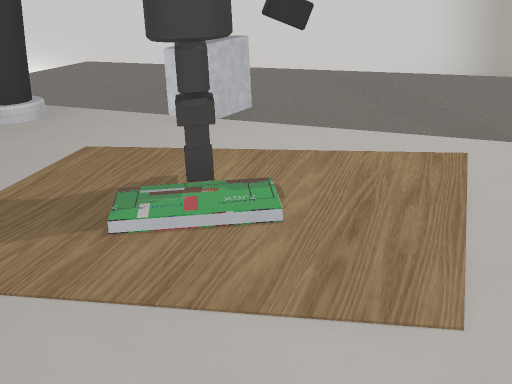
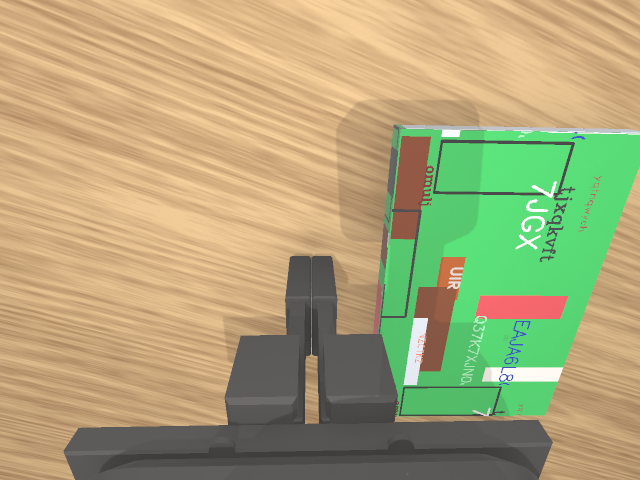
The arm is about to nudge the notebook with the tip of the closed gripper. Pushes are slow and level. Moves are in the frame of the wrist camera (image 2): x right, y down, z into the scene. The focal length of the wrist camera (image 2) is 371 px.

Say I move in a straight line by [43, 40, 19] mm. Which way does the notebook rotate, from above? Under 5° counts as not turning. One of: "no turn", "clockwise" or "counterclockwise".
counterclockwise

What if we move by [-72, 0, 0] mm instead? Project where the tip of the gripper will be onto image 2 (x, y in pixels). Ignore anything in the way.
[127, 282]

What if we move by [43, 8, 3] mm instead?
[419, 302]
